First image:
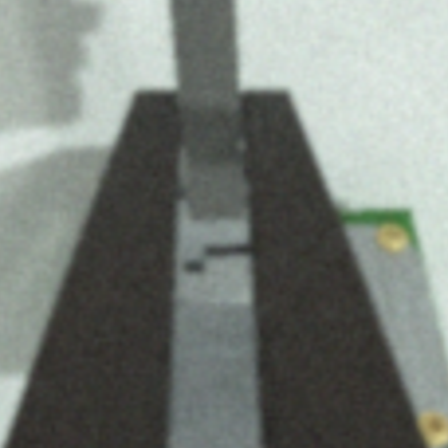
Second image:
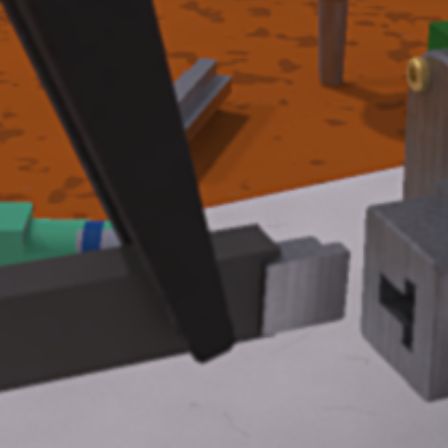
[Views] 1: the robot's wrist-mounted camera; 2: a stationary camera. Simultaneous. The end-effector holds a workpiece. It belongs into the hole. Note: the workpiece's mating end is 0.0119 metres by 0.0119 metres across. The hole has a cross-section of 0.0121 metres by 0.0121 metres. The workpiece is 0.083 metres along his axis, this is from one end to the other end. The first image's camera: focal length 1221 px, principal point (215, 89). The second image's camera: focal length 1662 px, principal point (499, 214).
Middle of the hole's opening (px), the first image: (217, 244)
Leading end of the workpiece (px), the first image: (219, 233)
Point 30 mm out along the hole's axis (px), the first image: (216, 109)
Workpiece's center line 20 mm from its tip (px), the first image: (213, 140)
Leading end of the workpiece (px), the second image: (330, 267)
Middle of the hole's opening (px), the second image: (396, 303)
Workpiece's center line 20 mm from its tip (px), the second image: (209, 290)
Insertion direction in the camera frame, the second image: [0.86, -0.16, 0.49]
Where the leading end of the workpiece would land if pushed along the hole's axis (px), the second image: (399, 254)
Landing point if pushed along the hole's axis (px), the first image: (220, 283)
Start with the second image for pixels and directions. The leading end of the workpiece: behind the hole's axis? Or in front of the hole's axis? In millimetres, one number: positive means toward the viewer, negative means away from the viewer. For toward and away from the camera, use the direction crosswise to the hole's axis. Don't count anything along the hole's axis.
4
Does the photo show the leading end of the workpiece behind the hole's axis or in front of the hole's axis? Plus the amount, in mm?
In front, 4 mm
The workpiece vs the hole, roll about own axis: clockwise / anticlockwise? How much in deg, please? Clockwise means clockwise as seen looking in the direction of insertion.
Clockwise, 3°
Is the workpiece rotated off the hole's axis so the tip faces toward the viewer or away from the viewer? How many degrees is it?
Away, 3°
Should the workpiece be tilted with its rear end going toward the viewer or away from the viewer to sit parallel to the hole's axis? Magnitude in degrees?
Away, 3°
